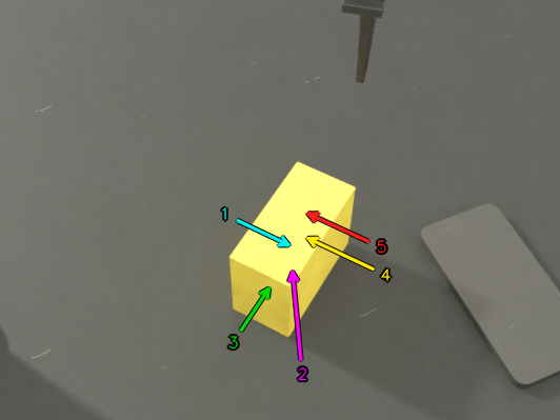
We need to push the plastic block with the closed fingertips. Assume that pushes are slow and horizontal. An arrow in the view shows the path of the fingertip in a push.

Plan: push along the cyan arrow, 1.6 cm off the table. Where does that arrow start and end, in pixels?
From [238, 220] to [288, 244]

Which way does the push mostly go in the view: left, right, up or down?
right

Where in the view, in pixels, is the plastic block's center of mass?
[293, 249]

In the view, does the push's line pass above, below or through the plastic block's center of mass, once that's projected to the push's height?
Above it

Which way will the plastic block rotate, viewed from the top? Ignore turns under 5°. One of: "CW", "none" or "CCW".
CW
